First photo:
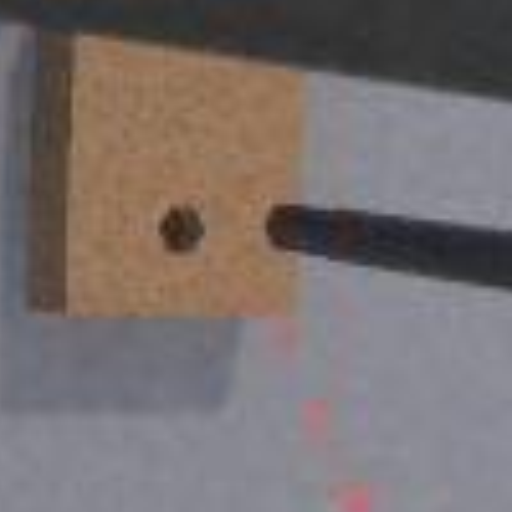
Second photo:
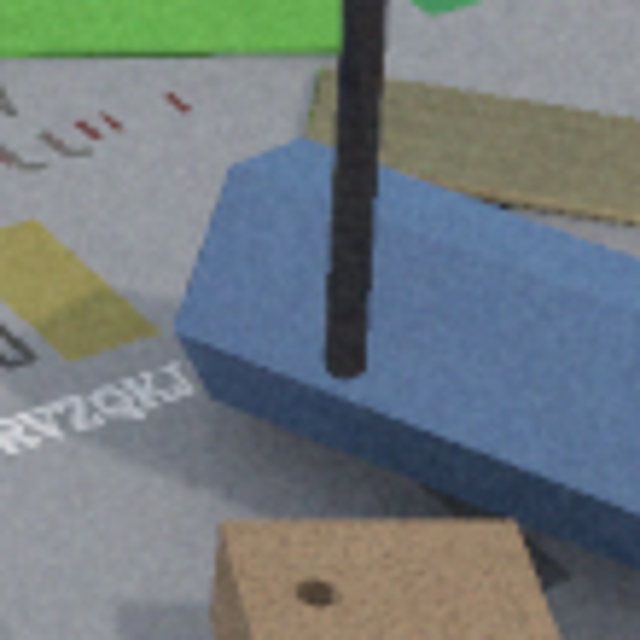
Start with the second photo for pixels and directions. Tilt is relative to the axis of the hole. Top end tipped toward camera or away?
toward
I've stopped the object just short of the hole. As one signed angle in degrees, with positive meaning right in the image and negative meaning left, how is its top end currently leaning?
-3°
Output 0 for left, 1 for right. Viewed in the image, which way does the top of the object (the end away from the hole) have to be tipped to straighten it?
1
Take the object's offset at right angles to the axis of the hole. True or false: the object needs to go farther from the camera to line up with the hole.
False
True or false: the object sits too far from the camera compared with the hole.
True
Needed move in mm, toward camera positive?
0.9 mm
